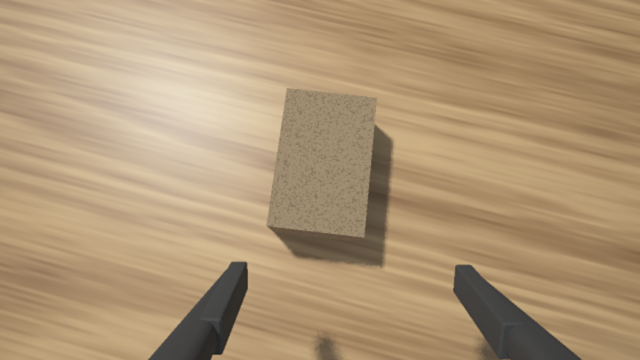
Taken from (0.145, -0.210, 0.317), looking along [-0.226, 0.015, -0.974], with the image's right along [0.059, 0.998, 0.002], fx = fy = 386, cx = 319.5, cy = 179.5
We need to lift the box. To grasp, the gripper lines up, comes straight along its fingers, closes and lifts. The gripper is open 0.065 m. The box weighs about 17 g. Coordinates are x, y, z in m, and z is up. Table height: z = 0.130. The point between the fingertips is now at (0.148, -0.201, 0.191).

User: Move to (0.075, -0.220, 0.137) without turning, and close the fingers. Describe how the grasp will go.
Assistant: A finger hits the box on the way in.

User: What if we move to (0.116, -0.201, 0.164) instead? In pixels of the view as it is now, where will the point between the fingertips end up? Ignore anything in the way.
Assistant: (339, 194)

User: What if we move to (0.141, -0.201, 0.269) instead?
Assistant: (396, 234)

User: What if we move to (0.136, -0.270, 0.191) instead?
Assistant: (132, 254)

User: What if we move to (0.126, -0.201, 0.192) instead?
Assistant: (346, 209)
